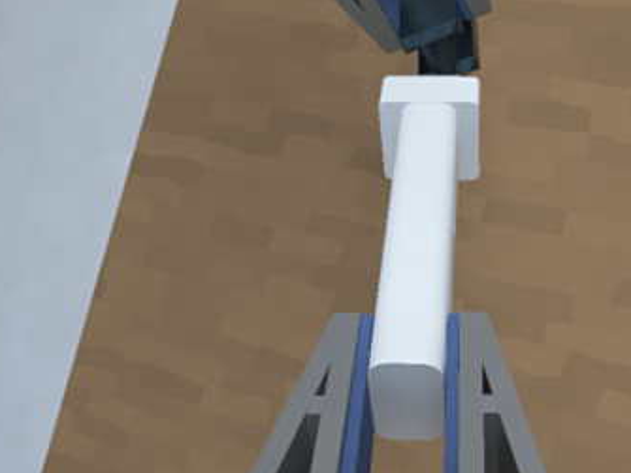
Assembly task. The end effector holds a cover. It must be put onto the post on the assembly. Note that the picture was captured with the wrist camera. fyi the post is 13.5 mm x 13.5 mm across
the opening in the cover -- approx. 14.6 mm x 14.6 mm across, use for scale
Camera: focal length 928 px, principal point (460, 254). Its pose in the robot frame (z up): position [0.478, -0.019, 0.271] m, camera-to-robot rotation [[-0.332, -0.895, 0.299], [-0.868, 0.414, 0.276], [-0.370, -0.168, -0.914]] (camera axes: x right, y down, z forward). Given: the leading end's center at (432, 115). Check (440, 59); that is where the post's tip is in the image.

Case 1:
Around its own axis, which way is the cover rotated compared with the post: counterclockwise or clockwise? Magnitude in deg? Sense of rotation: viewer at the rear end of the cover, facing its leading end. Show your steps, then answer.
Across its leading end, its midline runs from (385, 115) to (479, 115)
Matched to the post, that would run from (390, 130) to (475, 100)
So it's rolled about 23° clockwise
Answer: Clockwise, 23°

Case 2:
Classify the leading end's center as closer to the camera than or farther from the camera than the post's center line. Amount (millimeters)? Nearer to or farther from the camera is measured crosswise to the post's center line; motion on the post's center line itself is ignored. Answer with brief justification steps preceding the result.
Leading end at (432, 115), post at (440, 59)
Gap along the axis ≈ 17.1 mm
Pushed straight on, it lands at (432, 71)
Its miss has a component of 11.0 px farther from the camera
Scale that way ≈ 4.05 px/mm
Offset = 11.0 / 4.05 = 2.7 mm
Answer: Farther, 2.7 mm

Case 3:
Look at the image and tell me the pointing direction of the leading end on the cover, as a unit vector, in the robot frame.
[0.83, -0.12, -0.55]

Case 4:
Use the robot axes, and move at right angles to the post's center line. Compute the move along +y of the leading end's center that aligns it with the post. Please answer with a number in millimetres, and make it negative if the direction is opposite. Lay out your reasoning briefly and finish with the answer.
Move right ≈ 1.7 mm, along [-0.31, -0.87, -0.39]
Move farther from the camera ≈ -2.7 mm, along [-0.46, 0.50, -0.74]
y: 1.7 × -0.87 + -2.7 × 0.5 = -2.8 mm
Answer: -2.8

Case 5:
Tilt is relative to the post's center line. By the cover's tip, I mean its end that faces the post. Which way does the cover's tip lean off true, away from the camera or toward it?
Toward

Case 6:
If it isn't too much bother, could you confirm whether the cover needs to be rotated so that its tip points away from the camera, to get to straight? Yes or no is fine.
Yes

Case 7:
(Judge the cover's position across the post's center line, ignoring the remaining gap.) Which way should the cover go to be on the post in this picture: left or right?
right

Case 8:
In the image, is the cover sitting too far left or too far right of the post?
Left

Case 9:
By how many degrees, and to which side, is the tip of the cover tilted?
3° to the right

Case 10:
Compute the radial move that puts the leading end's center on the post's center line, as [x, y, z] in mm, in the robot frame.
[0.7, -2.9, 1.3]

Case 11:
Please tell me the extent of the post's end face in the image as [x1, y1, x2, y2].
[411, 34, 467, 84]

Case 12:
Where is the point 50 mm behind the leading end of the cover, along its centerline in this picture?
(417, 295)

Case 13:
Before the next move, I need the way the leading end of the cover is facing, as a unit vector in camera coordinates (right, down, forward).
[0.03, -0.70, 0.71]

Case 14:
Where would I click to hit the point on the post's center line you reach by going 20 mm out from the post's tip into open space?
(441, 112)

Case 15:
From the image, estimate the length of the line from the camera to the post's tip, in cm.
20.4 cm
